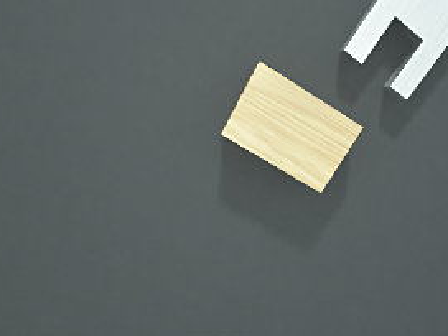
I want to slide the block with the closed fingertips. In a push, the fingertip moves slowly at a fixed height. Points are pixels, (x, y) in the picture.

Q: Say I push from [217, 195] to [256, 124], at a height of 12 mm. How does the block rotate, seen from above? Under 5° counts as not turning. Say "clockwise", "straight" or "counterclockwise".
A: clockwise

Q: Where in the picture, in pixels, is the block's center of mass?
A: [289, 129]
